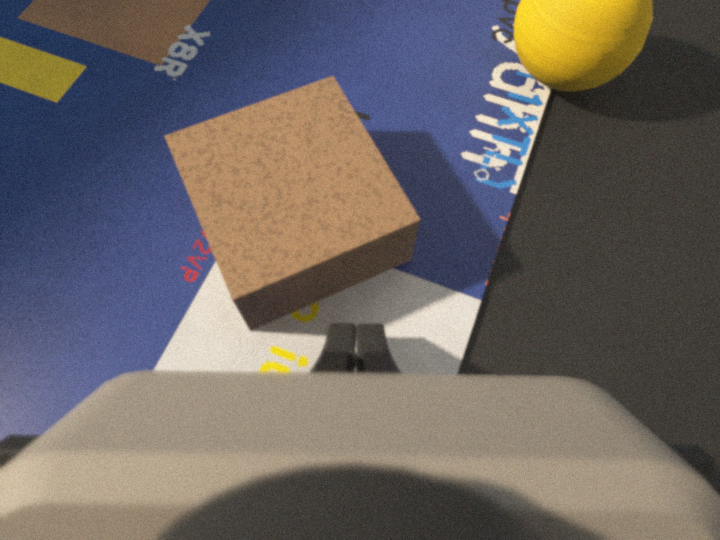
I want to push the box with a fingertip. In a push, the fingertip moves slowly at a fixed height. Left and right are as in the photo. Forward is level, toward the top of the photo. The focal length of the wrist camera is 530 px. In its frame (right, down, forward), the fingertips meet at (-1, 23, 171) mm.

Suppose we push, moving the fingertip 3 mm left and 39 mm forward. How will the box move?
It slides, and turns counterclockwise by about 15° (seen from above).
